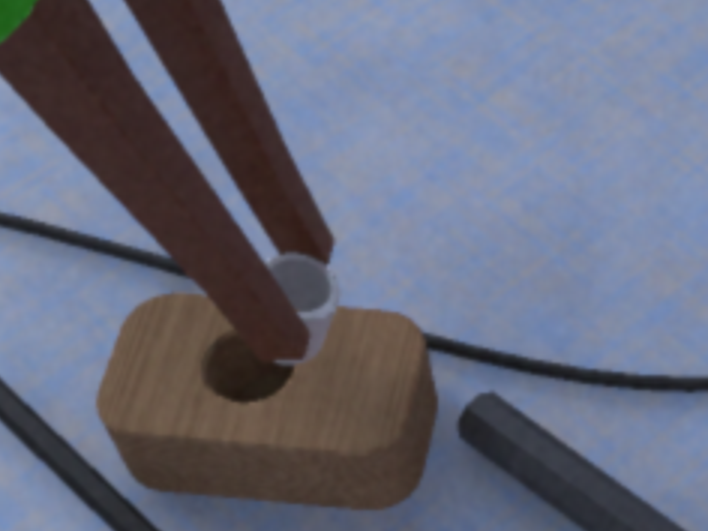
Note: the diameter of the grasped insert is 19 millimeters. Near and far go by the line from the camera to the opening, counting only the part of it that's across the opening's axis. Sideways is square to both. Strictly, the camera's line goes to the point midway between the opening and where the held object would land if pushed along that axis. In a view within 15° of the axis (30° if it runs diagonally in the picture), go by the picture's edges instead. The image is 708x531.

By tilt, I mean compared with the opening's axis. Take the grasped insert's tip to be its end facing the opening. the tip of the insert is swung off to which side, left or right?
left
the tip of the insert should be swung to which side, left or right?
right
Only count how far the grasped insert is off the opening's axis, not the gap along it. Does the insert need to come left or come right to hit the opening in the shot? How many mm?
Left, 10.1 mm
